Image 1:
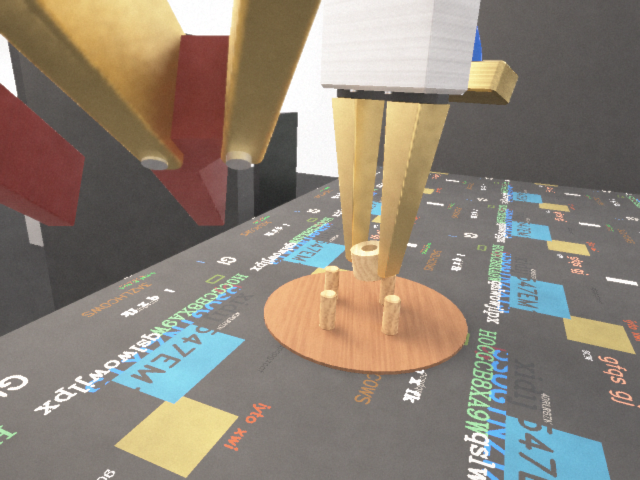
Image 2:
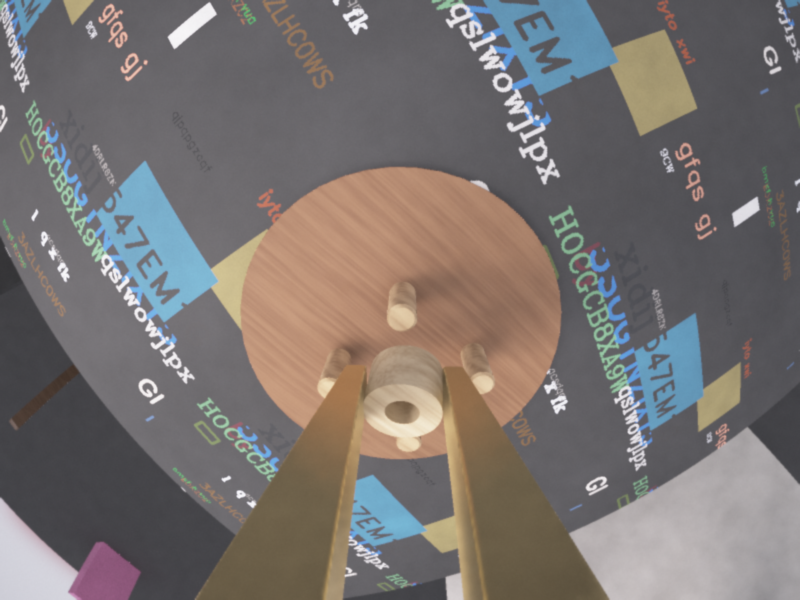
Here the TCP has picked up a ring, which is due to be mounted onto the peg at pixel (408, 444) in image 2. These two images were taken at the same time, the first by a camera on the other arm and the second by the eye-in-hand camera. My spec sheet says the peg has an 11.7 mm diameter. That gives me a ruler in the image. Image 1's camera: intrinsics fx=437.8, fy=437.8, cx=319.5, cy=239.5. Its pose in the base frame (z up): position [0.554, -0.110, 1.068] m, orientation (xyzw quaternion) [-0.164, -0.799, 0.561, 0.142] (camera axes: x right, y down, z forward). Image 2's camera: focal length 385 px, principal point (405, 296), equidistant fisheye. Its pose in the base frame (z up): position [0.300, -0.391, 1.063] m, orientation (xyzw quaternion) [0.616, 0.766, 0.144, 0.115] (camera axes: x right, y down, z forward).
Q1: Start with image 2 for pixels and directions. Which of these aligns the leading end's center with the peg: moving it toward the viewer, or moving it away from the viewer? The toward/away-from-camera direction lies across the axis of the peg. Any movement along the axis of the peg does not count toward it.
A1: Away
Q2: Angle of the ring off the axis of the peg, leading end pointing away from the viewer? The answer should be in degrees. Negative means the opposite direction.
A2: -10
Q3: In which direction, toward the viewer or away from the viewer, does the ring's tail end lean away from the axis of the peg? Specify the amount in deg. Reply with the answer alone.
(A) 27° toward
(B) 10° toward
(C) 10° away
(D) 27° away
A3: C
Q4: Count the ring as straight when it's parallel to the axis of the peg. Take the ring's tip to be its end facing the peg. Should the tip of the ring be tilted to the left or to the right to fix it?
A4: The tip should be tilted to the left.
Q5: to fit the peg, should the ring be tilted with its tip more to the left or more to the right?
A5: left
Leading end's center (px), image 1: (372, 273)
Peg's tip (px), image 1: (328, 292)
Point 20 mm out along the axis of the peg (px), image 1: (330, 267)
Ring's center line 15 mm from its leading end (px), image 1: (370, 255)
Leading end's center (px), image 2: (406, 373)
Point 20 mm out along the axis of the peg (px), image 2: (409, 475)
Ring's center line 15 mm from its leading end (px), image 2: (403, 400)
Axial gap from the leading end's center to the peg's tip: 5.0 mm
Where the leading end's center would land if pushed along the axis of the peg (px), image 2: (406, 366)
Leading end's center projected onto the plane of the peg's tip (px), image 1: (371, 278)
